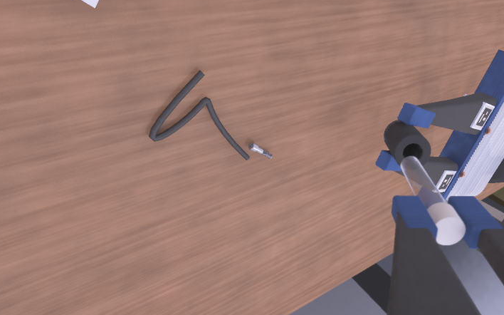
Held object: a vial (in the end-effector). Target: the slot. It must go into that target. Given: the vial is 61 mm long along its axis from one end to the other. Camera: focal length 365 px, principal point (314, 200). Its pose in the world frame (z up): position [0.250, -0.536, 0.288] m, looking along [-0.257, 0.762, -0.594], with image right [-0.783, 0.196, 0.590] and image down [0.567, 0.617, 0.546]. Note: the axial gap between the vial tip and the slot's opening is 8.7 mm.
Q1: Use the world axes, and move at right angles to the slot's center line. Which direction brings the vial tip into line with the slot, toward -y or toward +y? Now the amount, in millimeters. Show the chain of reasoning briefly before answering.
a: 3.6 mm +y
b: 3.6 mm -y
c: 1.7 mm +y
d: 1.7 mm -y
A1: Move to the right ≈ 3.3 mm, along [-0.78, 0.19, 0.60]
Move toward the bottom of the picture ≈ -2.7 mm, along [0.40, 0.88, 0.24]
y: 3.3 × 0.19 + -2.7 × 0.88 = -1.7 mm
Final answer: d

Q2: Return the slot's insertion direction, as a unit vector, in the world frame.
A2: [-0.48, 0.43, -0.76]

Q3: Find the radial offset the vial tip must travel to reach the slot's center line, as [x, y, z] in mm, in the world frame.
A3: [-3.6, -1.8, 1.3]

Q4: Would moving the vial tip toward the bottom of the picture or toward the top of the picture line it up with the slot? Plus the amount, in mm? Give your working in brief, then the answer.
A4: Leading end at (409, 164), slot at (412, 152)
Gap along the axis ≈ 8.7 mm
Pushed straight in, it lands at (405, 158)
Its miss has a component of 5.3 px toward the bottom of the picture
Scale that way ≈ 1.97 px/mm
Offset = 5.3 / 1.97 = 2.7 mm
Final answer: Up, 2.7 mm

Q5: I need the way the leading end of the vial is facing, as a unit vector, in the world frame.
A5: [-0.50, 0.42, -0.76]
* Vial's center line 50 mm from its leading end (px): (439, 215)
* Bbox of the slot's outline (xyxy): [403, 143, 422, 162]
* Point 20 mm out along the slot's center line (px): (423, 167)
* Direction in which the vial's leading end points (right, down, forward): [0.03, -0.44, 0.90]
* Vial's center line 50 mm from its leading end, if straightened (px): (442, 213)
